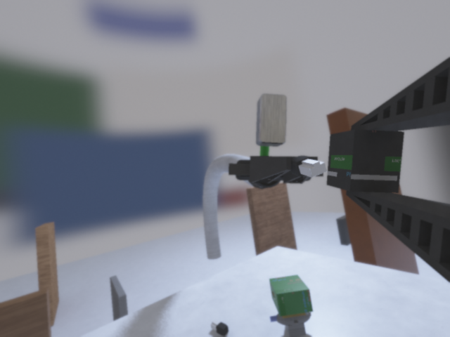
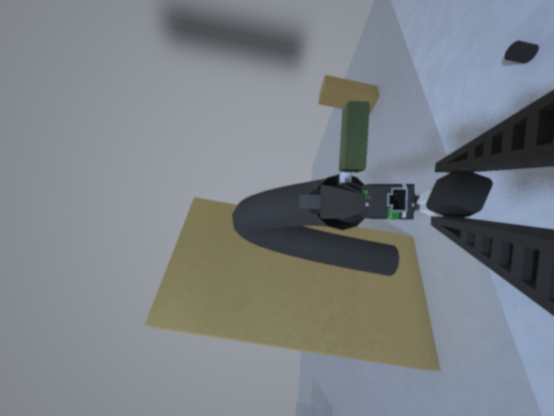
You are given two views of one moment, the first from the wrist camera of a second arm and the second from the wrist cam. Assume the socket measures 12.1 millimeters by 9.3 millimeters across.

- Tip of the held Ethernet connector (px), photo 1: (318, 170)
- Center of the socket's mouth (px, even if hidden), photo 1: (343, 167)
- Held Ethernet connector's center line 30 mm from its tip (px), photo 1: (296, 164)
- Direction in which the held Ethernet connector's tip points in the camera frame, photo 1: [0.15, 0.16, -0.98]
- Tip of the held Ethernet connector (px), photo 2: (430, 202)
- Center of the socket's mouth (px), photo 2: (399, 199)
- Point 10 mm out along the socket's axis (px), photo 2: (406, 199)
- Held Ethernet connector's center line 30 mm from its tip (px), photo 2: (466, 192)
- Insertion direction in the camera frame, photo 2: [0.12, -0.03, 0.99]
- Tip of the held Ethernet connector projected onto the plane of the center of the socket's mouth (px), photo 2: (405, 202)
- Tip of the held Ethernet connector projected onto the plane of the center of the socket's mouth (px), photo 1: (345, 174)

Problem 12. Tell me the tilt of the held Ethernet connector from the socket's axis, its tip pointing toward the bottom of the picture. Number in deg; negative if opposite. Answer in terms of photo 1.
4.4

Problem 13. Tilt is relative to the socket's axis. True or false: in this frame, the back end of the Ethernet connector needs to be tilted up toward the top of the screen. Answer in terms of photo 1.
False

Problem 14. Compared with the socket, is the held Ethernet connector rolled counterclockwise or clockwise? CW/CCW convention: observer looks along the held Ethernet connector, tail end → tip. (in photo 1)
Clockwise

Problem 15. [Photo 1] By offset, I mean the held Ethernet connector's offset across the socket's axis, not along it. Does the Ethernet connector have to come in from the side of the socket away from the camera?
Yes

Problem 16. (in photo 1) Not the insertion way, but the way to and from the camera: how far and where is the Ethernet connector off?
1.8 mm too far from the camera

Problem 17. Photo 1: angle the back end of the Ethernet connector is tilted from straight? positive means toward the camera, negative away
+7.9°

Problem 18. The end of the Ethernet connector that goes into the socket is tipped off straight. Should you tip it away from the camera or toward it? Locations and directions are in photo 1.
toward

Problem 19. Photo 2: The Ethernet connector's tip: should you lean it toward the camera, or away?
toward

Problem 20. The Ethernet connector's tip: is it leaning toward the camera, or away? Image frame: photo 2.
away
